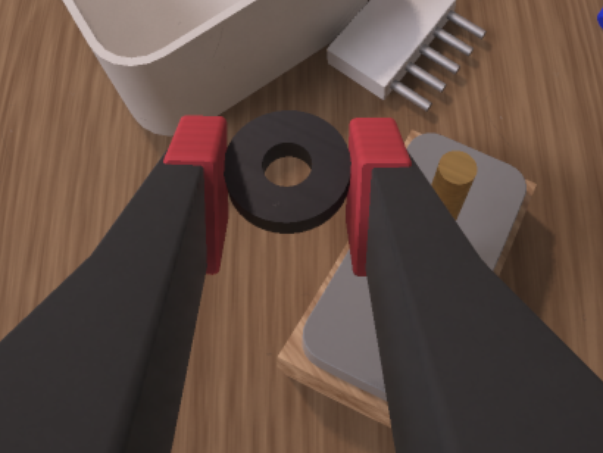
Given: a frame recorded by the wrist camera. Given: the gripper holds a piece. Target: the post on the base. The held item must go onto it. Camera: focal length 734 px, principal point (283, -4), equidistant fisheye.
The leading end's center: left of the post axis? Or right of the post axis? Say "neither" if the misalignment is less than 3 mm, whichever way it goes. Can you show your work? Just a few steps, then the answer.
Leading end at (288, 177), post at (458, 167)
Gap along the axis ≈ 8.1 mm
Pushed straight on, it lands at (287, 202)
Its miss has a component of 159.3 px left
Scale that way ≈ 5.88 px/mm
Offset = 159.3 / 5.88 = 27.1 mm
So: left
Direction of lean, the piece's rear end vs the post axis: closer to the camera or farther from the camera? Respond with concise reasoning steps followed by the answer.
Leading end at (288, 177)
10 mm back along its center line: (285, 147)
If it were straight, that would be at (289, 143)
The difference has a component of 4.0 px closer to the camera
At about 5.8 px/mm, that's 4.0 / 5.8 = 0.7 mm
Its rear end leans asin(0.7 / 10) = 4° that way, so its leading end points farther from the camera
So: closer
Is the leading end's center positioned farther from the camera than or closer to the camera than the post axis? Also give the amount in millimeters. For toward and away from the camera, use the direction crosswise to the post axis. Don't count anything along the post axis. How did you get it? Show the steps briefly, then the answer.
Leading end at (288, 177), post at (458, 167)
Gap along the axis ≈ 8.1 mm
Pushed straight on, it lands at (287, 202)
Its miss has a component of 69.4 px closer to the camera
Scale that way ≈ 5.05 px/mm
Offset = 69.4 / 5.05 = 13.7 mm
So: closer, 13.7 mm
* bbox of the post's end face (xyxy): [438, 150, 477, 184]
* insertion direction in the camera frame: [-0.01, 0.70, 0.71]
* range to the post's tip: 13.0 cm
